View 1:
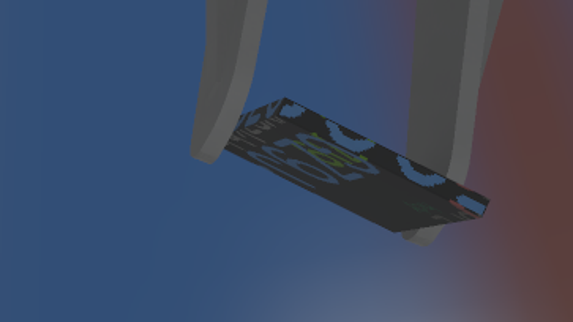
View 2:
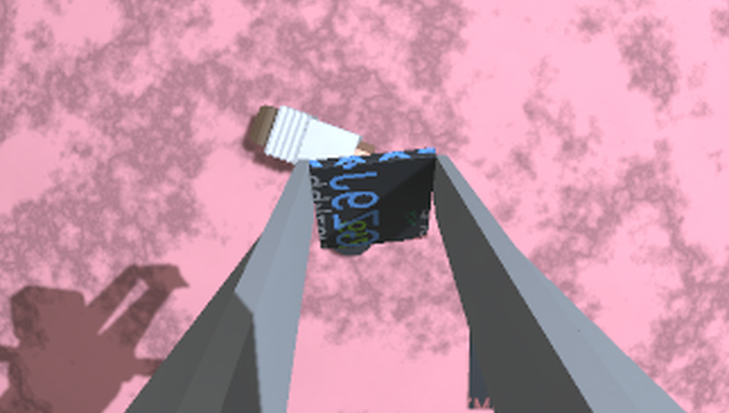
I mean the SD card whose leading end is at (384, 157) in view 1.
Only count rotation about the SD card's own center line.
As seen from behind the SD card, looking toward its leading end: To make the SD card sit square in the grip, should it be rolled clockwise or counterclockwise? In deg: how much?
5 degrees clockwise
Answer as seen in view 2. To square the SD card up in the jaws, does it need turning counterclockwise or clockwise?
clockwise
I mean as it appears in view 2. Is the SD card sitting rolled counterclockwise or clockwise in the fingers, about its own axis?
counterclockwise
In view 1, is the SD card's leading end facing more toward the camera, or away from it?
toward
